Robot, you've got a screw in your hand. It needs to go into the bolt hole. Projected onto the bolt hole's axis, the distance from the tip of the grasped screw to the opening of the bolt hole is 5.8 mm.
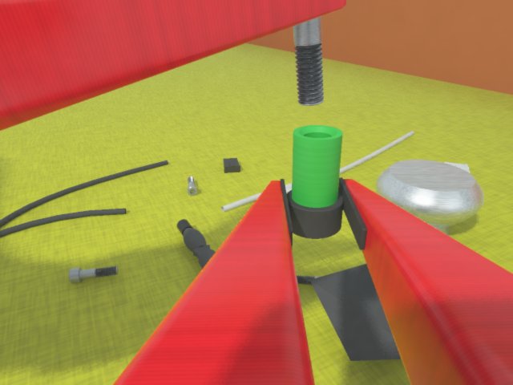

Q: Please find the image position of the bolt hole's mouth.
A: [317, 132]

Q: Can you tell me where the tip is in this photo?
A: [310, 101]

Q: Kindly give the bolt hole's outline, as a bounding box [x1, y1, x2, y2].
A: [303, 127, 332, 136]

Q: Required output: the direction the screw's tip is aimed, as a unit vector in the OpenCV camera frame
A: [0.12, 0.85, 0.51]

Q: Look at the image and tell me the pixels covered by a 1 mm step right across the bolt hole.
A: 4.5

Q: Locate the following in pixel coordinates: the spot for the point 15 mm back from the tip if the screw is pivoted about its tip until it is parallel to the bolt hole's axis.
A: [313, 30]

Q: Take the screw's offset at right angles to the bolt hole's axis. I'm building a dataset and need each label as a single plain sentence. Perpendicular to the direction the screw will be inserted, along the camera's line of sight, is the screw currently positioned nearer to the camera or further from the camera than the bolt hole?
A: It is positioned further from the camera.

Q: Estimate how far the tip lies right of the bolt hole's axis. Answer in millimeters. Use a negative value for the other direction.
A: -1.8

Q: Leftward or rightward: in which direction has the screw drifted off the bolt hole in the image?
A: Leftward

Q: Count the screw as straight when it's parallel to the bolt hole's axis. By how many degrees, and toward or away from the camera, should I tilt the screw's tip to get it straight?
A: 5 degrees, toward the camera.

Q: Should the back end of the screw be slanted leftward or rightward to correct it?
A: It should be slanted rightward.
